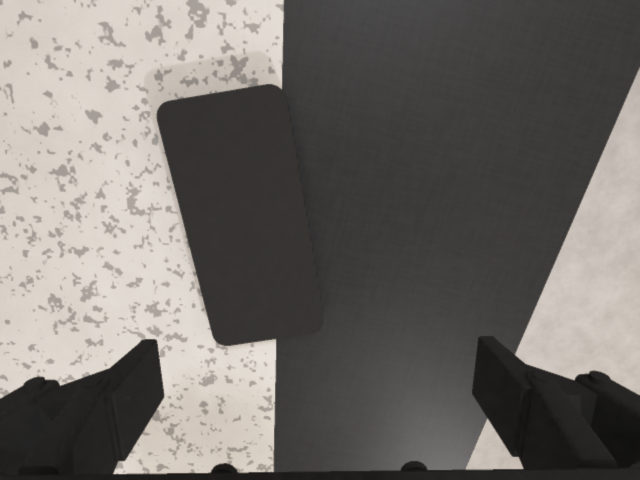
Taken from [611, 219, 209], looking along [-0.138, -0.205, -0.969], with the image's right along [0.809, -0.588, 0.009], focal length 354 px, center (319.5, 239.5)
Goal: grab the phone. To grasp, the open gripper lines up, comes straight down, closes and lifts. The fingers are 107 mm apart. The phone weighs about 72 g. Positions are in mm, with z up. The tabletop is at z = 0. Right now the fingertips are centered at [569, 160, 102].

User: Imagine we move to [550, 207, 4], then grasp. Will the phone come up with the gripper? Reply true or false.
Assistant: true

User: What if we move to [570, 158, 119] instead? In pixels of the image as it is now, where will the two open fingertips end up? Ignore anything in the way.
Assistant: [146, 406] and [507, 402]

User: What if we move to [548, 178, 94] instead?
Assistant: [96, 350] and [391, 347]
